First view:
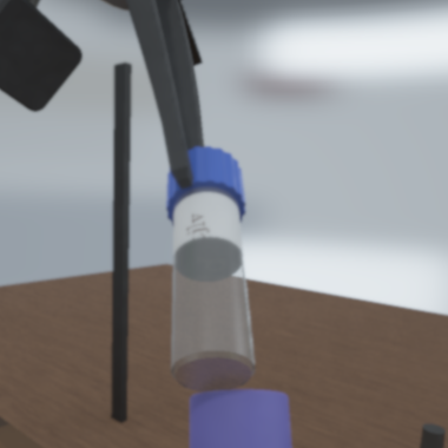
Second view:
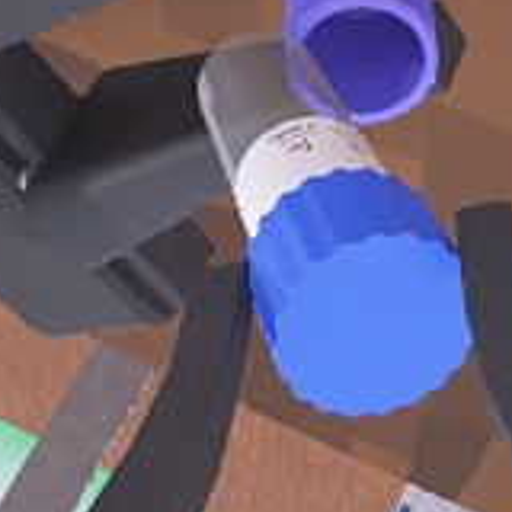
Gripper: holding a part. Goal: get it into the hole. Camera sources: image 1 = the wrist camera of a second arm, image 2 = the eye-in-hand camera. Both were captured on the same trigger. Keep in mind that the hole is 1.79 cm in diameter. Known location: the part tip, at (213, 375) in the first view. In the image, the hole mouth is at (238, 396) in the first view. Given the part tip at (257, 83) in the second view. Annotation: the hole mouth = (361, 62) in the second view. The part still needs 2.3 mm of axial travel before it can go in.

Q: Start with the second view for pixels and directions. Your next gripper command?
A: Tilt the part's tail end 13.4° to the left and 10.3° away from the viewer, pivoting on its tip. Shift the part 14.5 mm to the right and 2.3 mm toward the viewer. Then slide it straight in.
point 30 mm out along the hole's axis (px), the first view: (234, 272)
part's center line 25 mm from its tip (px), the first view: (209, 277)
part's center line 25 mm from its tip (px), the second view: (297, 162)
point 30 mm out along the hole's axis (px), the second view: (368, 195)
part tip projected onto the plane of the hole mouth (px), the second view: (258, 74)
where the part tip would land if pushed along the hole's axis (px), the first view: (213, 387)
